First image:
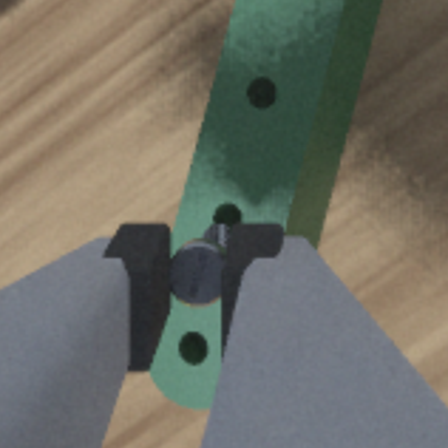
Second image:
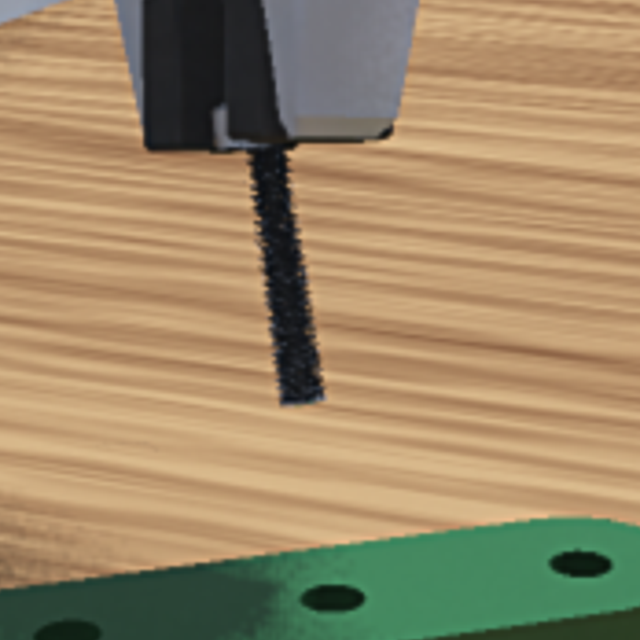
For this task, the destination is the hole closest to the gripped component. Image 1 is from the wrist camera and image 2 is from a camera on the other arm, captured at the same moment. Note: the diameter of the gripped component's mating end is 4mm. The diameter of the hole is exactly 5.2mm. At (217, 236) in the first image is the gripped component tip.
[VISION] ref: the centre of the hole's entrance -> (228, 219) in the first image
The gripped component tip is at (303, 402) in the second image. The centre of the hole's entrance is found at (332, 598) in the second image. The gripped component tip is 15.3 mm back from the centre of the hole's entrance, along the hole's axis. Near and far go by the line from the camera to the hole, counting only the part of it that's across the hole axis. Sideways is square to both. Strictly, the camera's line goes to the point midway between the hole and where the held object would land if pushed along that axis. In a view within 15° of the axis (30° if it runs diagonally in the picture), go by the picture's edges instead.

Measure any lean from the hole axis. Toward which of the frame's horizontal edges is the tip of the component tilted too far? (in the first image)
Toward the top edge
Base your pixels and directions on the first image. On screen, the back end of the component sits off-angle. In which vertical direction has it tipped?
Down
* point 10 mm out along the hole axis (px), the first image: (205, 230)
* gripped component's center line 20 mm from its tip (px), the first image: (201, 268)
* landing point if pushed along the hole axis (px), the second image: (305, 580)
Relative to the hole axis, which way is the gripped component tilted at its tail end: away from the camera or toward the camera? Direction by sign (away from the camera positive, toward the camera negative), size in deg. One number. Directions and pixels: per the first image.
-14
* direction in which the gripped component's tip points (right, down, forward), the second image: [0.14, 0.99, 0.06]
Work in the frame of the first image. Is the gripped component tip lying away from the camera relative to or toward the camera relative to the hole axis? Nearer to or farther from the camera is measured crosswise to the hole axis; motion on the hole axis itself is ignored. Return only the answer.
toward
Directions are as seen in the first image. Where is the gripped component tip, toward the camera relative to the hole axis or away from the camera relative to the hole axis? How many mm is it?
toward, 3.6 mm
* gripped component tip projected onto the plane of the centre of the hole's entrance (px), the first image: (250, 219)
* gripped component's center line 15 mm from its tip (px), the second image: (275, 213)
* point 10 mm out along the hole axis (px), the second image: (331, 480)
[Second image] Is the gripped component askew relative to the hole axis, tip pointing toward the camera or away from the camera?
toward
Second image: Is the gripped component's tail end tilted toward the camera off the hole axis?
no
